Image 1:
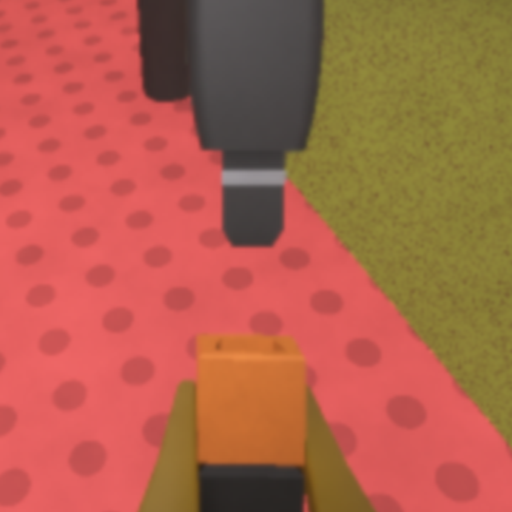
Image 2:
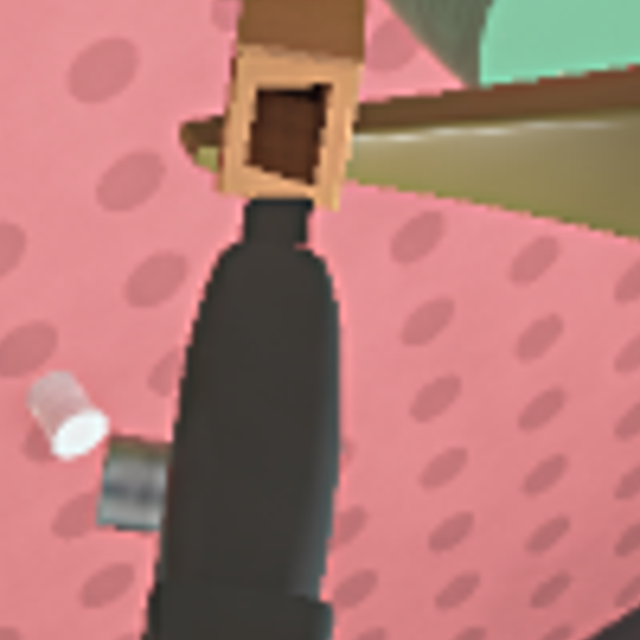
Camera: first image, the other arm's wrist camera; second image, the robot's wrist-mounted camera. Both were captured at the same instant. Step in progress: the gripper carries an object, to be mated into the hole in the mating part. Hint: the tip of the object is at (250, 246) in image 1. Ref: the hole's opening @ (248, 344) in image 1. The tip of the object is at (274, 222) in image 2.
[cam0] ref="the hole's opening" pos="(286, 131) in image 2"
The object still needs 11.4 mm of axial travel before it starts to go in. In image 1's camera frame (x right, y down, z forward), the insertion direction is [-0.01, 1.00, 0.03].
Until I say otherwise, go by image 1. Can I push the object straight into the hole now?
Yes. It's lined up and straight, so push it straight in.
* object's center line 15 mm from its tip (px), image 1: (252, 115)
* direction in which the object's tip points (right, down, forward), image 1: [-0.01, 1.00, 0.03]
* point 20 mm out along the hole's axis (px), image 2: (269, 305)
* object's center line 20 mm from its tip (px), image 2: (253, 424)
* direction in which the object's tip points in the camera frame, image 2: [0.04, -0.46, 0.89]
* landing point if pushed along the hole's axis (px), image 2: (284, 129)
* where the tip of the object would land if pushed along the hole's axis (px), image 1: (249, 343)
